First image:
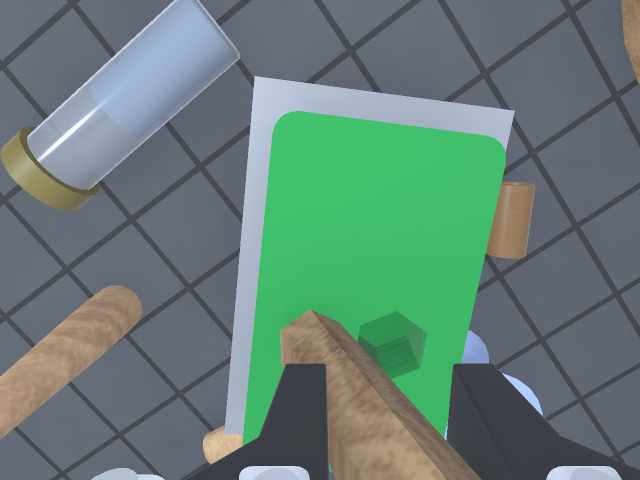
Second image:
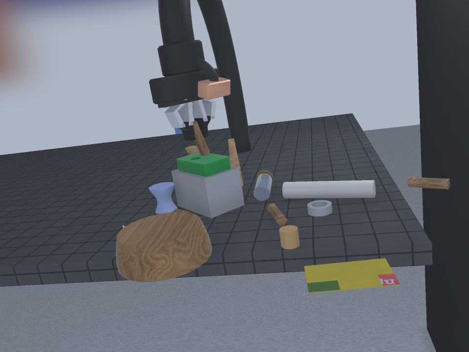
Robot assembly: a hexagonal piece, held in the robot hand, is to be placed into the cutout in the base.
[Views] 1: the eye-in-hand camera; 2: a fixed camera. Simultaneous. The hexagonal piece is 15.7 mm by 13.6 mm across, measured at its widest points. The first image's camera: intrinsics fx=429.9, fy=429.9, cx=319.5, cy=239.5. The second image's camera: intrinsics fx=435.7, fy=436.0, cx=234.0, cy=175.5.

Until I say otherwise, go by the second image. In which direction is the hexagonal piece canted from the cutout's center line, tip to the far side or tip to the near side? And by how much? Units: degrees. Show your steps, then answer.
If it were straight, the hexagonal piece would be seen about 78° from end-on
It's seen about 67° from end-on
Its back end leans 78 - 67 = 11° to the near side, so its tip points to the far side
So: far side, 11°
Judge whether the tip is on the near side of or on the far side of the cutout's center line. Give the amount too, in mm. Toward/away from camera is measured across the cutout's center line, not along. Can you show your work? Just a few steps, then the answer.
The second image: tip at (205, 153), cutout at (195, 158)
The first image: tip at (310, 342), cutout at (390, 347)
Let g be the gap along the axis, d the offset away from the second image's camera, and s the offset to the right in the second image
s ≈ 16.6 mm
In the second image it looks 5.4 mm out along the axis: 0.98 g + 0.21 d = 5.4
In the first image it looks -16.7 mm across the axis (right is positive): -0.84 d - 0.54 s = -16.7
Solving: g = 3.5 mm, d = 9.2 mm
So: far side, 9.2 mm
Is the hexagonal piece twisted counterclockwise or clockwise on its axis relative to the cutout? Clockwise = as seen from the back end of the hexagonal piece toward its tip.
counterclockwise
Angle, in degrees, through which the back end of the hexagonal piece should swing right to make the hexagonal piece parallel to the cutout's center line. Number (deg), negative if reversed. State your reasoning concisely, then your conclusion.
Tip at (205, 153)
50 mm back along its center line: (193, 126)
If it were straight, that would be at (200, 123)
The difference has a component of 7.3 px left
At about 0.64 px/mm, that's 7.3 / 0.64 = 11.4 mm
Its back end leans asin(11.4 / 50) = 13° that way, so its tip points right
So: 13
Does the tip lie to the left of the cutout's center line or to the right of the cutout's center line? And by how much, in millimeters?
right, 16.6 mm
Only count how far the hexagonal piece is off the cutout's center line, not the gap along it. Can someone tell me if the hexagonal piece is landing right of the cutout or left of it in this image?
It's landing right of it.
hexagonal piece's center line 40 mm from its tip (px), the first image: (393, 465)
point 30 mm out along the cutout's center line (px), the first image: (419, 432)
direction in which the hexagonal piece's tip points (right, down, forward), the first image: [-0.31, -0.21, 0.93]
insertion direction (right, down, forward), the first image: [0.00, -0.24, 0.97]
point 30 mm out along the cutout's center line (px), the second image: (192, 140)
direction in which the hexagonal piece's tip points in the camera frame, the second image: [0.34, 0.82, 0.46]
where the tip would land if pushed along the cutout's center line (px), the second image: (205, 155)
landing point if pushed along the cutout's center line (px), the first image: (310, 335)
